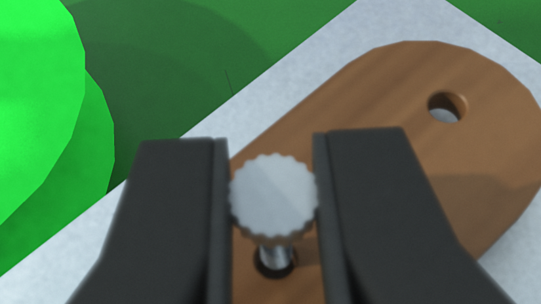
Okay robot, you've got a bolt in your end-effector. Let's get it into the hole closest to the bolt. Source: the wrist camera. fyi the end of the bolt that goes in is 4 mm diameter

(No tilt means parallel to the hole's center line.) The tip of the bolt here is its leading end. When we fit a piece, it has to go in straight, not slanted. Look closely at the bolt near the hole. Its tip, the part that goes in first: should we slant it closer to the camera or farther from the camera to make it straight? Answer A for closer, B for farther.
A
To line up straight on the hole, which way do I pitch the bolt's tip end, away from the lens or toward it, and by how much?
Toward the lens, 2°
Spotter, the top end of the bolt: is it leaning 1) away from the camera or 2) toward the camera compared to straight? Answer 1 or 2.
2
